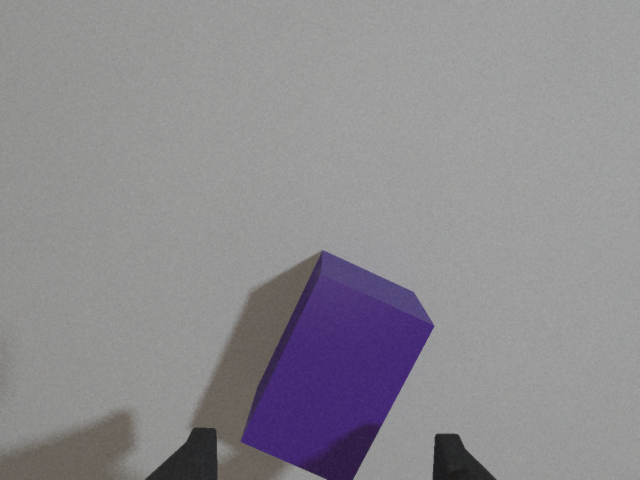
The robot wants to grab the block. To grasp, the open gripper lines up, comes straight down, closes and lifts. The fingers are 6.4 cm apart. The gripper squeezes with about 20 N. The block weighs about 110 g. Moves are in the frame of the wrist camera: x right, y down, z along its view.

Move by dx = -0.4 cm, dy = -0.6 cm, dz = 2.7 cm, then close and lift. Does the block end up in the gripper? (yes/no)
no

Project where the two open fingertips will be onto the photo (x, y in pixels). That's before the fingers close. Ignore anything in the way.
(221, 405) and (404, 409)

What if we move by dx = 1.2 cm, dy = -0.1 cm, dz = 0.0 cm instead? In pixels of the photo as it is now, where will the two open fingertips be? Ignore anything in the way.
(258, 451) and (473, 456)

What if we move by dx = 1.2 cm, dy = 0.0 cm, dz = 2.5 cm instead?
(266, 425) and (451, 429)

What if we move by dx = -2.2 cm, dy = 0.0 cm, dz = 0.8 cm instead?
(153, 445) and (357, 450)

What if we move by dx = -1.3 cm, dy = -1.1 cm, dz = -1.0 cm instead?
(161, 433) and (392, 439)
